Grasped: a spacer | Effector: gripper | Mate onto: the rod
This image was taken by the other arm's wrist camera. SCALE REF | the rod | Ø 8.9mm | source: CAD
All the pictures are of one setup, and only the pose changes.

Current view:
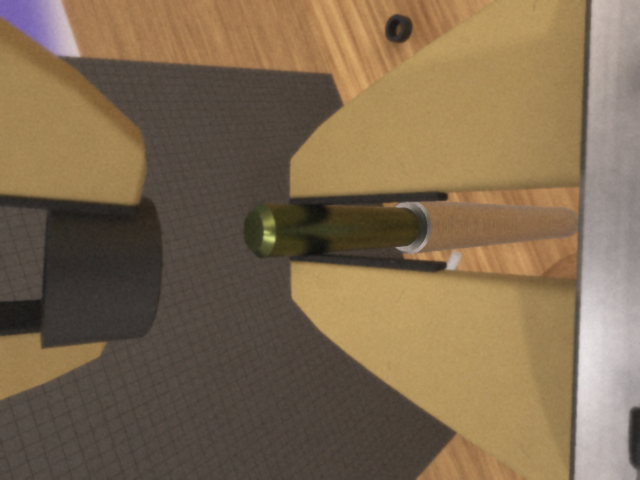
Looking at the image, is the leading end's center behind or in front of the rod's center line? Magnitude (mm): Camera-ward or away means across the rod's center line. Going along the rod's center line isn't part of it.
0.2 mm behind
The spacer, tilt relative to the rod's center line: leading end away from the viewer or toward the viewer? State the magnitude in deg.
2 deg toward
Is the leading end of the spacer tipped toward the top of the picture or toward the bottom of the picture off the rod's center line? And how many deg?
5 deg down
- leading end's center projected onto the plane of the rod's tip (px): [254, 257]
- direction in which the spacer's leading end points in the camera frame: [0.79, 0.04, 0.62]

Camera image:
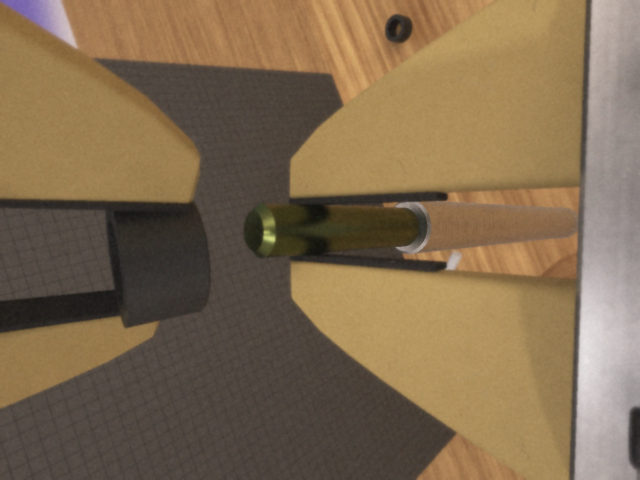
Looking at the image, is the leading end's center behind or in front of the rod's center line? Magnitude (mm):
4.3 mm behind
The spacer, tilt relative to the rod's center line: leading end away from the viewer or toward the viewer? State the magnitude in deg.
6 deg toward
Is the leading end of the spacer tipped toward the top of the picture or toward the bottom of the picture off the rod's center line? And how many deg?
4 deg up
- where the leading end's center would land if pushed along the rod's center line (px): [241, 249]
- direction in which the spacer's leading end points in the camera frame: [0.82, -0.12, 0.56]

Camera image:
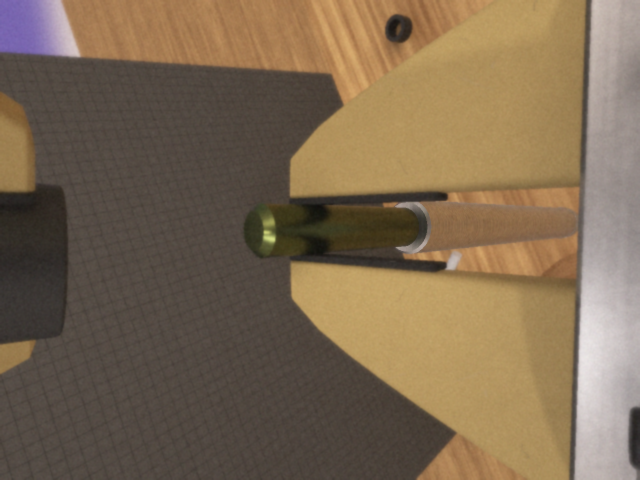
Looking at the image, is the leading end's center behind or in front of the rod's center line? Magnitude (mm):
3.0 mm behind
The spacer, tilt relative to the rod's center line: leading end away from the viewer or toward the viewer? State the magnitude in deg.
0 deg
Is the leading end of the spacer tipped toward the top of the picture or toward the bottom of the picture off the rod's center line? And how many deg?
3 deg down
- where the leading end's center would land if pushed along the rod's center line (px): [244, 248]
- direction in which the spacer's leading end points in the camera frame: [0.77, 0.01, 0.64]

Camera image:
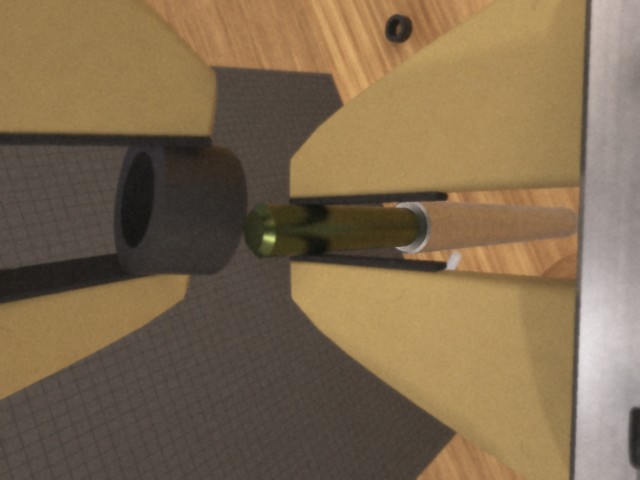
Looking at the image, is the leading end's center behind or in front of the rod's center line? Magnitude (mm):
1.8 mm in front
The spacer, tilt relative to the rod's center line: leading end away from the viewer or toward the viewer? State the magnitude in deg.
3 deg away
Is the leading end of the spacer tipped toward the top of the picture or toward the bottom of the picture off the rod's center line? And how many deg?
7 deg down
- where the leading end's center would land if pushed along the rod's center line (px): [258, 211]
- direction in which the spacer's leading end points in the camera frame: [0.72, 0.08, 0.69]

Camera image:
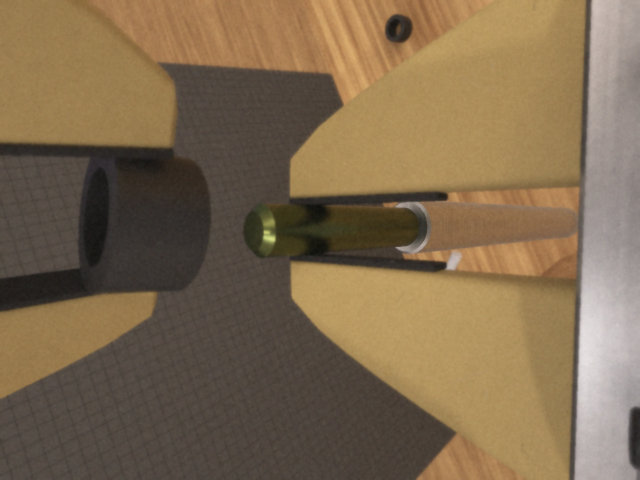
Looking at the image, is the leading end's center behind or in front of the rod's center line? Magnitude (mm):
0.4 mm in front
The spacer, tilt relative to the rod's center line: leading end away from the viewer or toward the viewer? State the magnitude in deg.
3 deg away
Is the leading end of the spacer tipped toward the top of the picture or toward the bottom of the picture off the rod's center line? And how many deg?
6 deg down
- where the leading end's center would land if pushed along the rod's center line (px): [254, 223]
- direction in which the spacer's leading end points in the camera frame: [0.72, 0.06, 0.69]

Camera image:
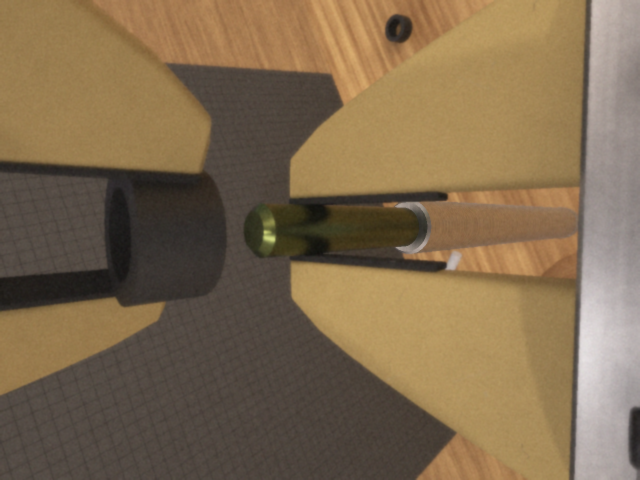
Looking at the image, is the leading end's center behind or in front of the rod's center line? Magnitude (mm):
0.0 mm
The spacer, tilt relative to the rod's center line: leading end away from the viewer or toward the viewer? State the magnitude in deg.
0 deg
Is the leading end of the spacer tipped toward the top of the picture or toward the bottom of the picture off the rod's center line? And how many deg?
0 deg
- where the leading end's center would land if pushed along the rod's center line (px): [253, 231]
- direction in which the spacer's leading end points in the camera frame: [0.76, -0.04, 0.65]

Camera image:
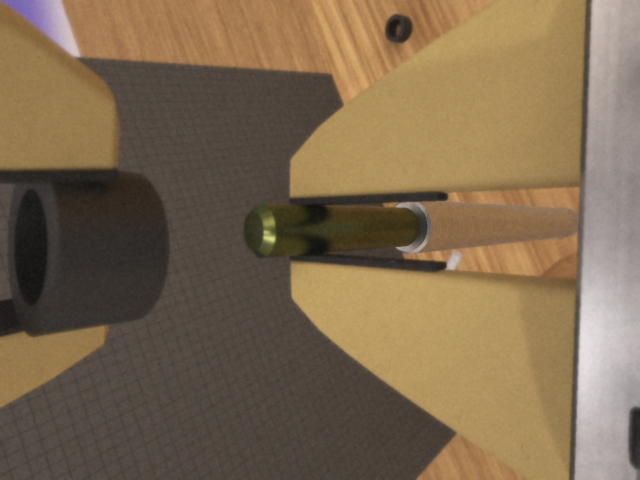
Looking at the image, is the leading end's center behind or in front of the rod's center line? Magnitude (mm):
1.5 mm in front
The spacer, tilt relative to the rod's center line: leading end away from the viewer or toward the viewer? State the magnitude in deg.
11 deg away
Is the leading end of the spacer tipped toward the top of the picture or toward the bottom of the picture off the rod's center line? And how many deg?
2 deg down
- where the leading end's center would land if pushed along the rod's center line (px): [258, 240]
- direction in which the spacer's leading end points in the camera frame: [0.62, 0.00, 0.78]
